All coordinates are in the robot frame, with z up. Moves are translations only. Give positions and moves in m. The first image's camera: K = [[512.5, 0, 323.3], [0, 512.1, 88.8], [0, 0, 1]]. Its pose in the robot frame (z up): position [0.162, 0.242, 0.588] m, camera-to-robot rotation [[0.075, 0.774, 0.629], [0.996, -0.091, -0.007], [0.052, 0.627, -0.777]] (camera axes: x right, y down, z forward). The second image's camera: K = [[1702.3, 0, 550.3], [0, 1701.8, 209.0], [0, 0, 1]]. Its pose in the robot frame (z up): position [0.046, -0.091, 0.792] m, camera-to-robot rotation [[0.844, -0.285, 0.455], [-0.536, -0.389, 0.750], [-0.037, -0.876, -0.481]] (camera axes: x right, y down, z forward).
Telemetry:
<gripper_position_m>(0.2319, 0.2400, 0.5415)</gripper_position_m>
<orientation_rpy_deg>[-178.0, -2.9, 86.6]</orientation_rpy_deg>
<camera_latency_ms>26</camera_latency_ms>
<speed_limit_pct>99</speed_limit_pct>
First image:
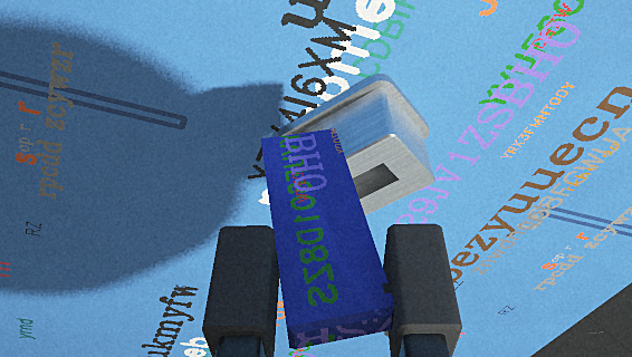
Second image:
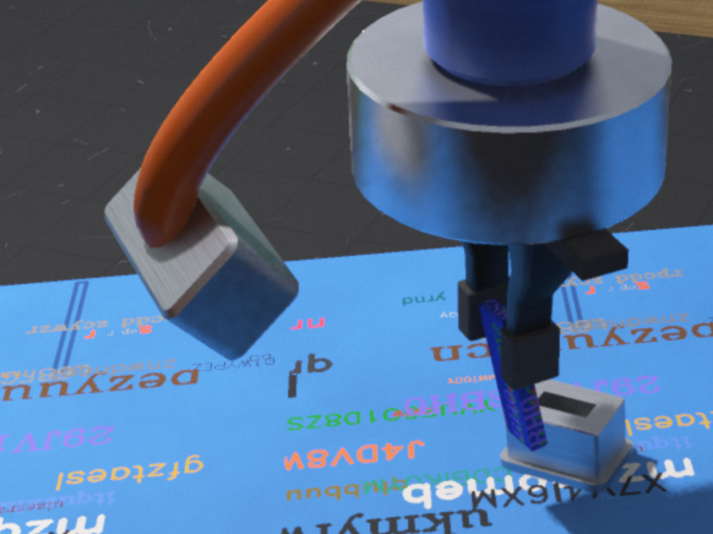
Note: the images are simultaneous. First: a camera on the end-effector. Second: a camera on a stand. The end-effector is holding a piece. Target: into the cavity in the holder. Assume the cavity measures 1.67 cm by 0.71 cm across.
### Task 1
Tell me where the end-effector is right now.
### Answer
(0.2319, 0.2400, 0.5415)
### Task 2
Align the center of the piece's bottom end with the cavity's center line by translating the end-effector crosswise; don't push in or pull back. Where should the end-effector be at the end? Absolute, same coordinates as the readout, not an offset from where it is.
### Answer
(0.2515, 0.2520, 0.5415)
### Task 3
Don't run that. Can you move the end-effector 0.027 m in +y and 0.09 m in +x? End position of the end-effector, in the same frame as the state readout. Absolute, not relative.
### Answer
(0.3219, 0.2670, 0.5415)
